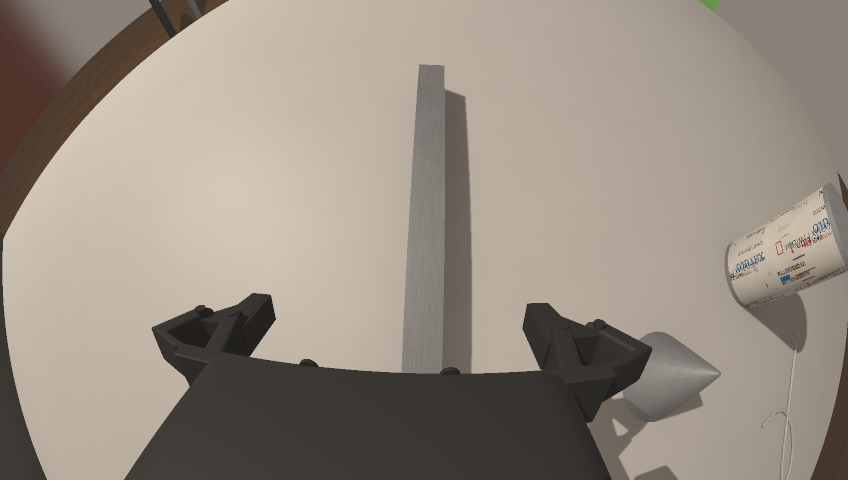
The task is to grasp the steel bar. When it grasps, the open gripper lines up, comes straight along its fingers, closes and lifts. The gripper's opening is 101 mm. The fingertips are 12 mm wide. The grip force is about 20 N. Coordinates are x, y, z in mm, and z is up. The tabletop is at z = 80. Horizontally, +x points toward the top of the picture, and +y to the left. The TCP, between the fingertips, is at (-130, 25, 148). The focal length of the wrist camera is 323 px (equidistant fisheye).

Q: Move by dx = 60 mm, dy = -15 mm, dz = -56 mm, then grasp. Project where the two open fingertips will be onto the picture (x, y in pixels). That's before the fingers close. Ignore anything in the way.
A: (347, 225) and (511, 230)

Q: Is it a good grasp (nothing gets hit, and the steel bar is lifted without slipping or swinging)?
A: Yes

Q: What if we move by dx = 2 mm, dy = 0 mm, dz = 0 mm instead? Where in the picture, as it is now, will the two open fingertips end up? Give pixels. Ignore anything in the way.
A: (274, 303) and (524, 311)

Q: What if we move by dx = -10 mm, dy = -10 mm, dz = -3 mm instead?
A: (296, 333) and (545, 340)

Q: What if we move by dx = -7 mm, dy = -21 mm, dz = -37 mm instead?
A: (341, 334) and (540, 336)

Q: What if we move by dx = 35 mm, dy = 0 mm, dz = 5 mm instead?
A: (280, 222) and (520, 227)
